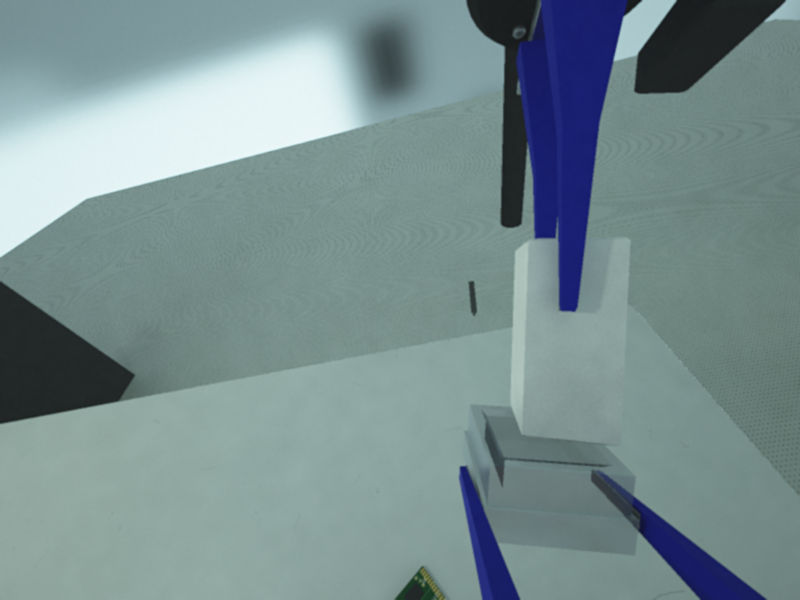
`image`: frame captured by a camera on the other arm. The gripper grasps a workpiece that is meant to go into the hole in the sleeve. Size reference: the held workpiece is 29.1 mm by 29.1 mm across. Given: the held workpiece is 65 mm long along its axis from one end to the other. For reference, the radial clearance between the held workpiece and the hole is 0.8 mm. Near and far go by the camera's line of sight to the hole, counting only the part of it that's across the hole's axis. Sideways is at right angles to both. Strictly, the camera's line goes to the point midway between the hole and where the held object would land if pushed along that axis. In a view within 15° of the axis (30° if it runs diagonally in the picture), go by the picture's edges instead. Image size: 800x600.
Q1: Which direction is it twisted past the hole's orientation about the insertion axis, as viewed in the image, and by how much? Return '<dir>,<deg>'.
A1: clockwise,8

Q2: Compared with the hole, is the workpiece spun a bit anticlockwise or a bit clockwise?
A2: clockwise

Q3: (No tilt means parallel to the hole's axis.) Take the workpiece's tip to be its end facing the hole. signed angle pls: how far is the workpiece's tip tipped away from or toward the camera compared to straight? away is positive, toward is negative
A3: -3°

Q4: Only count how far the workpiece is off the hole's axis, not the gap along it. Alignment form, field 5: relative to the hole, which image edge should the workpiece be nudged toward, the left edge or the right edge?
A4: Left edge

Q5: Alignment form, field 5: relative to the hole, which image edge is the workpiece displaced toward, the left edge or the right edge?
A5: Right edge

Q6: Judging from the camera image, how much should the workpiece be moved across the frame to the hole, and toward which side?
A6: 6 mm toward the left

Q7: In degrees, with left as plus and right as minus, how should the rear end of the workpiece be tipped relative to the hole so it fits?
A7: -3°

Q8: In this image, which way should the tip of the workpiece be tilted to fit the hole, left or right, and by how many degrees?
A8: Left, 3 degrees

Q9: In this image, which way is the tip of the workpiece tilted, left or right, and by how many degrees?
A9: Right, 3 degrees
